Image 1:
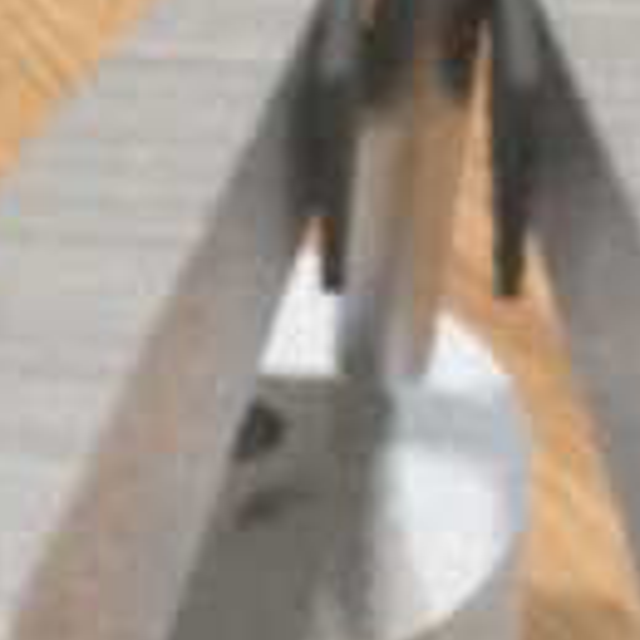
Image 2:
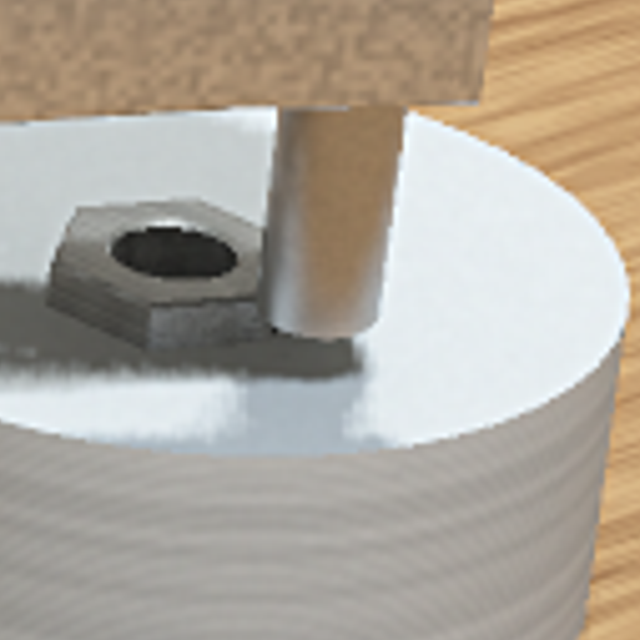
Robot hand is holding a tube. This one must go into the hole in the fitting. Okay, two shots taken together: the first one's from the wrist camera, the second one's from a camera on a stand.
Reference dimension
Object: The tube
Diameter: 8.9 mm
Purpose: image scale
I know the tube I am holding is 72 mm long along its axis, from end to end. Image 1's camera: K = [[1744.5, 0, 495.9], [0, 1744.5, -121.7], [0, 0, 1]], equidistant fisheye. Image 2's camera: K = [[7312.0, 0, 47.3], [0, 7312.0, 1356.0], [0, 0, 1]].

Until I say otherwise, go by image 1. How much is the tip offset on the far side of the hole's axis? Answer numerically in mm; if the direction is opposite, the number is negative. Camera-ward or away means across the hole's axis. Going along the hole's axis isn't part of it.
7
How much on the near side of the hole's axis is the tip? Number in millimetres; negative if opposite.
-7
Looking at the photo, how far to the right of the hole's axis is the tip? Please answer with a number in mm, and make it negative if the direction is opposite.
13
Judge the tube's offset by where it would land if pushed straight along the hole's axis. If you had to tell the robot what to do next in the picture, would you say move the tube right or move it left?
I'd say move it left.
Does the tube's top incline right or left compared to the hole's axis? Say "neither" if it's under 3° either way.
right
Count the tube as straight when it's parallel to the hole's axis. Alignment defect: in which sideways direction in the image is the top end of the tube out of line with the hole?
Right
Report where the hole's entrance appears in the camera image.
(228, 424)
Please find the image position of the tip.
(381, 357)
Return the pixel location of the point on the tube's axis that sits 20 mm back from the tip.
(408, 154)
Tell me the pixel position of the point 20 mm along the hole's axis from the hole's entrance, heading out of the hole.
(222, 216)
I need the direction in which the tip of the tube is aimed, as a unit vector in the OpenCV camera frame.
[-0.14, 0.93, 0.33]
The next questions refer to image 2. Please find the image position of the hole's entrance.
(174, 249)
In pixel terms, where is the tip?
(317, 305)
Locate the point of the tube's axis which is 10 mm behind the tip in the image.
(333, 182)
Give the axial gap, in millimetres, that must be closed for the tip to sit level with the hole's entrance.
2 mm
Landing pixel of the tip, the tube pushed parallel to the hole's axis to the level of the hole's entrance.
(315, 326)
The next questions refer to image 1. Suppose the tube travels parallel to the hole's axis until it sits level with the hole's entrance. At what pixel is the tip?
(380, 372)
